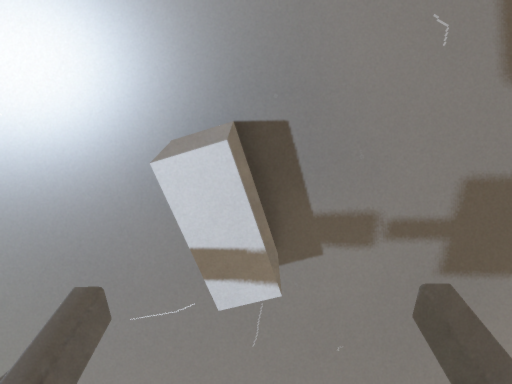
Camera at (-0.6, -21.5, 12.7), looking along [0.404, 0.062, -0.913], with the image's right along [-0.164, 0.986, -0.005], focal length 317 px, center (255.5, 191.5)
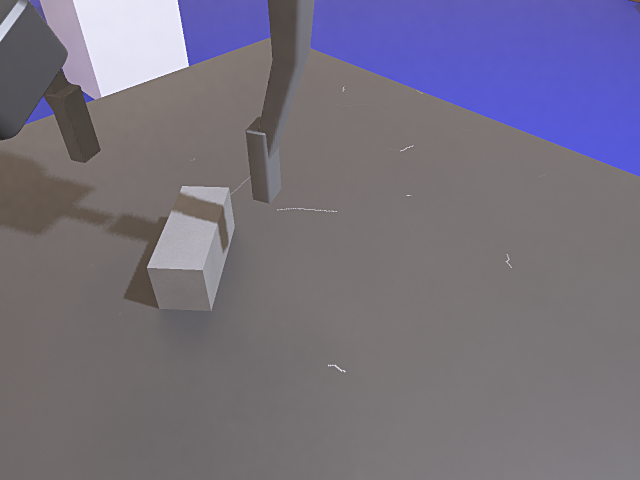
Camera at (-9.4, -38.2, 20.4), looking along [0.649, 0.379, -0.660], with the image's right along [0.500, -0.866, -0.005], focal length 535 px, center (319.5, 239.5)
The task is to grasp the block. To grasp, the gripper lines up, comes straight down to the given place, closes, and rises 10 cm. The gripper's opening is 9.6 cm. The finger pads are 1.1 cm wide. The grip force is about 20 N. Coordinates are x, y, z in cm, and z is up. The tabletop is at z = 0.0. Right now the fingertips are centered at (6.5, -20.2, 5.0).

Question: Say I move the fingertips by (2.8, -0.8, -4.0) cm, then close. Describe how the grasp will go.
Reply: It slips out as the fingers close.

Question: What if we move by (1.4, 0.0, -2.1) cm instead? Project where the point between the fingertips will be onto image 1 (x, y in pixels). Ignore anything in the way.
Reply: (254, 290)
